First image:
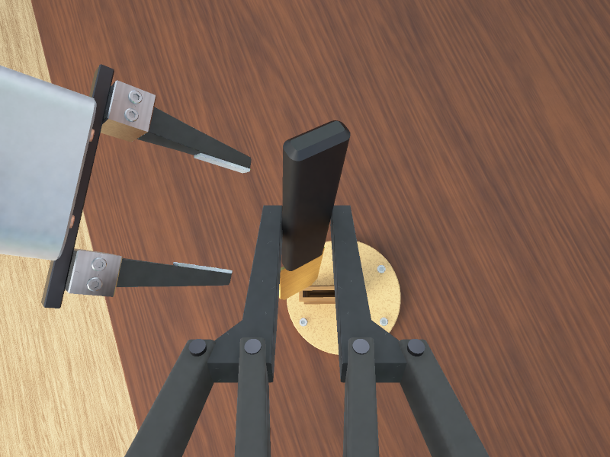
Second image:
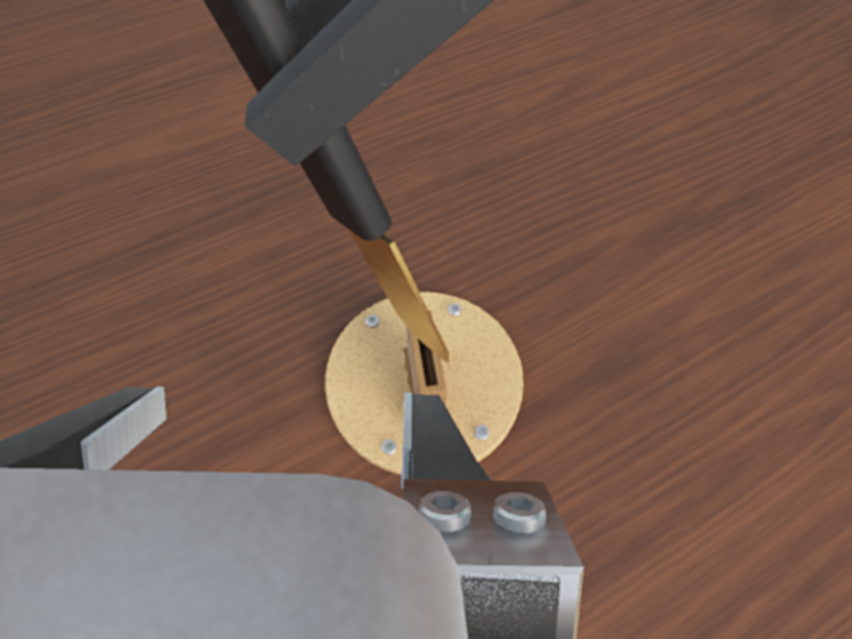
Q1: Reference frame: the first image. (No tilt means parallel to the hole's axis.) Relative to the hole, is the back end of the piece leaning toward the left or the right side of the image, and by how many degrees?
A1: Toward the right side, 12 degrees
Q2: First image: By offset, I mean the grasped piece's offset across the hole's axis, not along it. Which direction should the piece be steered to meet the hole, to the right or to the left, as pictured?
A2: It should be steered to the right.
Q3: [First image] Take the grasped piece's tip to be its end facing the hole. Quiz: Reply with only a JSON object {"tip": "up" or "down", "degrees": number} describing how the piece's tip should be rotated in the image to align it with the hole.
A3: {"tip": "up", "degrees": 17}
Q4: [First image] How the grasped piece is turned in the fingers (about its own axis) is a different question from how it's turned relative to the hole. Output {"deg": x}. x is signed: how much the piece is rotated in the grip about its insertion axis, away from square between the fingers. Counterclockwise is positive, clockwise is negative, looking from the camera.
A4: {"deg": 31}
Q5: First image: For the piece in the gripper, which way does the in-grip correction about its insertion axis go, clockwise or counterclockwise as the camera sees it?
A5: clockwise
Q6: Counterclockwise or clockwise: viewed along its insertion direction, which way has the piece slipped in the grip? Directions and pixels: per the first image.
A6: It has slipped counterclockwise in the grip.
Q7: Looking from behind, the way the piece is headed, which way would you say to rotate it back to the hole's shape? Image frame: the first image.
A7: Clockwise.
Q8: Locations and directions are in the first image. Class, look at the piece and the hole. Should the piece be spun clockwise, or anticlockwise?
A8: clockwise
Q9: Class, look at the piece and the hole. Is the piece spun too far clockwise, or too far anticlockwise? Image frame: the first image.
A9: anticlockwise
